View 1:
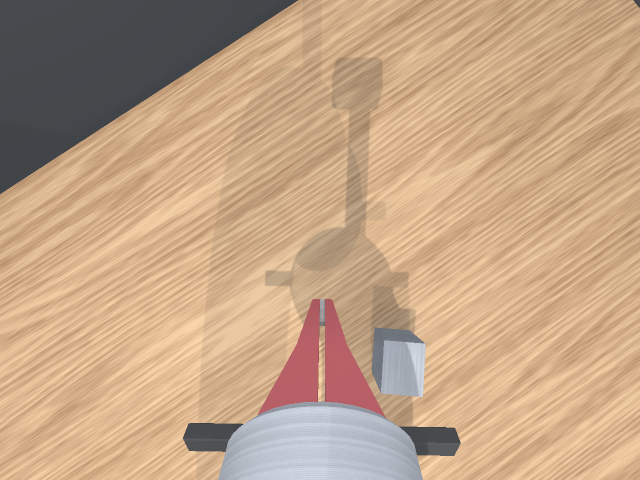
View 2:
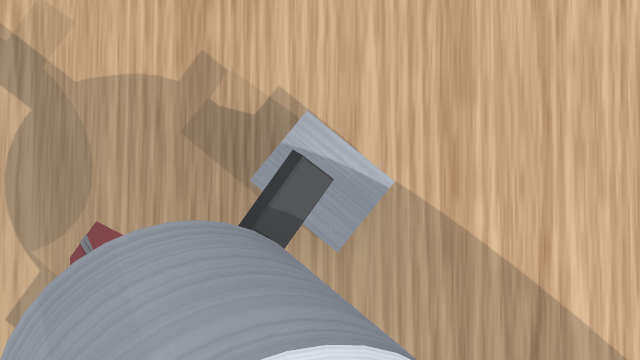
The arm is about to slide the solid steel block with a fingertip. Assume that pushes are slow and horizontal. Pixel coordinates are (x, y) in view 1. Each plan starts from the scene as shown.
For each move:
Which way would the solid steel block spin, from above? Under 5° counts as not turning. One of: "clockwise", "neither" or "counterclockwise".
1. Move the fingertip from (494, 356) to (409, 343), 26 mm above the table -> counterclockwise
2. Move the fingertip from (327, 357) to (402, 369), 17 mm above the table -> counterclockwise
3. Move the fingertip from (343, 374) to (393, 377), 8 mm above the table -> counterclockwise
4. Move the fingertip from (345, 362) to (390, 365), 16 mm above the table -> counterclockwise
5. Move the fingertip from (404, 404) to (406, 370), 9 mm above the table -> counterclockwise
